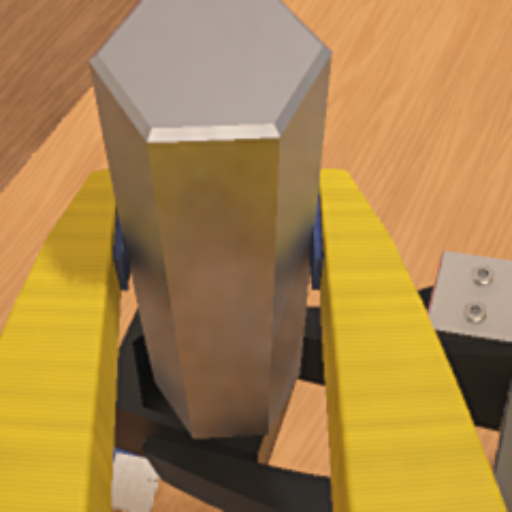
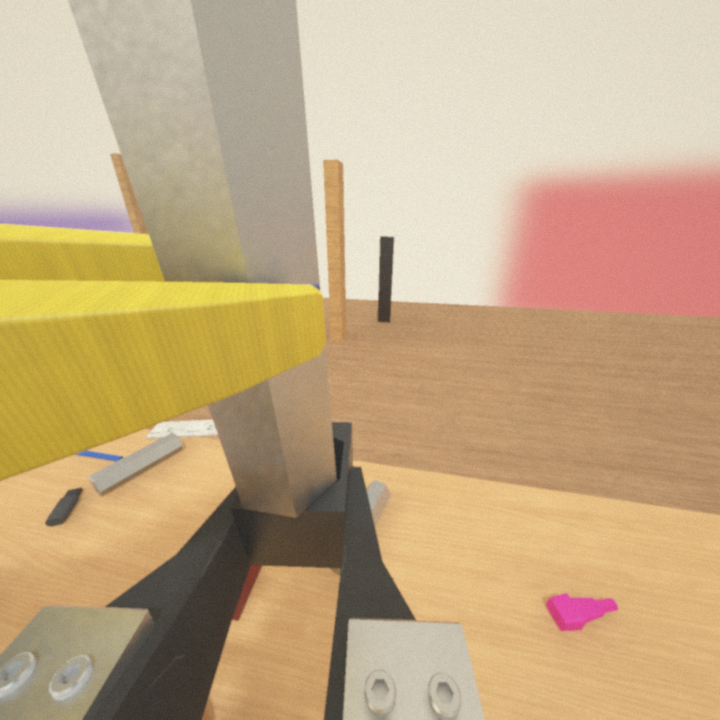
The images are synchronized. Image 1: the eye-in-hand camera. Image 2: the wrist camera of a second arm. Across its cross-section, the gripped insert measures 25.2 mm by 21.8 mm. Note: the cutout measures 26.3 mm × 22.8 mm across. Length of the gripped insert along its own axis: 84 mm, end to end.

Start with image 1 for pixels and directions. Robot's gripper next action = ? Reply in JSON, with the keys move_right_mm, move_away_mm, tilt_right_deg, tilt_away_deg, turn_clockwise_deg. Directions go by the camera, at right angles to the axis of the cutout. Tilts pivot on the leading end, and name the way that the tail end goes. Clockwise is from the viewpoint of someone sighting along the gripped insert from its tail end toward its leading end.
{"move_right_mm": -4.5, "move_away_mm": 4.0, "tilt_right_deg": 0, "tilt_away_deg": 0, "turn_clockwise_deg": 22}
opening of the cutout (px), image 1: (200, 363)
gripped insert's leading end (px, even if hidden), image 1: (227, 381)
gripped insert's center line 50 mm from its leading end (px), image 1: (218, 232)
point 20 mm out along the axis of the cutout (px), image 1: (194, 312)
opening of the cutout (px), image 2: (300, 458)
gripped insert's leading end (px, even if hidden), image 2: (288, 475)
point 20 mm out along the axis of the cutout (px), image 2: (291, 399)
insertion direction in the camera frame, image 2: [0.01, 0.86, 0.50]
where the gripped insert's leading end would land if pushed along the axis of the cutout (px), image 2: (288, 476)
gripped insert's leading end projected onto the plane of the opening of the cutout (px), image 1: (227, 382)

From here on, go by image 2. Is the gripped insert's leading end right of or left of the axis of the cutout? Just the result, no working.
left

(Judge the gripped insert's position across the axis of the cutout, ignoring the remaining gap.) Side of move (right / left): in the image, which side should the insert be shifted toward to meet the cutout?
Right
